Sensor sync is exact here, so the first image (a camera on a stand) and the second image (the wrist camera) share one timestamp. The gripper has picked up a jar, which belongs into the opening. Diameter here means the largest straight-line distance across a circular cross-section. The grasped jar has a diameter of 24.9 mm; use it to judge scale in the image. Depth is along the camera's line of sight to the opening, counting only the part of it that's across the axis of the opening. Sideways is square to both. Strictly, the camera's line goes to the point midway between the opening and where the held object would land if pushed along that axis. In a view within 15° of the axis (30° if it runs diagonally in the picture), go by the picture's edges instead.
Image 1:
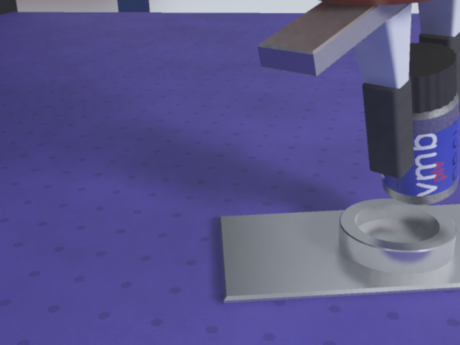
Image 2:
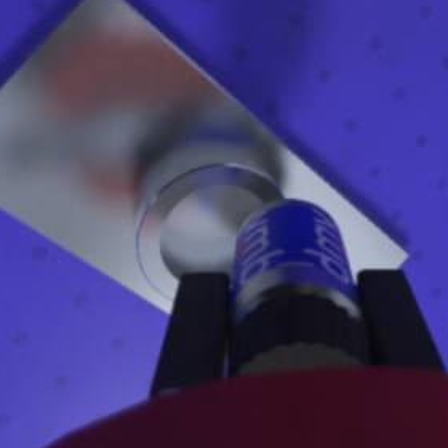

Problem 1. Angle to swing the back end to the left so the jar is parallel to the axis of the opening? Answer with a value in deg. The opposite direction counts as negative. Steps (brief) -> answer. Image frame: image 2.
Leading end at [289, 243]
30 mm back along its center line: [295, 328]
If it were straight, that would be at [338, 322]
The difference has a component of 41.1 px to the left
At about 5.55 px/mm, that's 41.1 / 5.55 = 7.4 mm
Its back end leans asin(7.4 / 30) = 14° that way, so its leading end points to the right
So: -14
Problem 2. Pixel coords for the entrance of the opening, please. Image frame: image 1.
[396, 222]
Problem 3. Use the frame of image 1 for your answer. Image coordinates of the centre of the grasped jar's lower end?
[419, 186]
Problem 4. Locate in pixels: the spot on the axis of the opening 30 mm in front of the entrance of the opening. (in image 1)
[403, 137]
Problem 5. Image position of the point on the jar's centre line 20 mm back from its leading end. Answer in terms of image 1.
[417, 137]
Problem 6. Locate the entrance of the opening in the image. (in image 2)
[217, 238]
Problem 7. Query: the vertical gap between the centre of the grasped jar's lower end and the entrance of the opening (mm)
7.7
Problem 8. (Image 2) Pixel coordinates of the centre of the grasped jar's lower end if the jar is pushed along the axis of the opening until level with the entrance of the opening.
[279, 228]
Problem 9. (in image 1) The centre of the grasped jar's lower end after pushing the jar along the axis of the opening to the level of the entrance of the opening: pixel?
[417, 206]
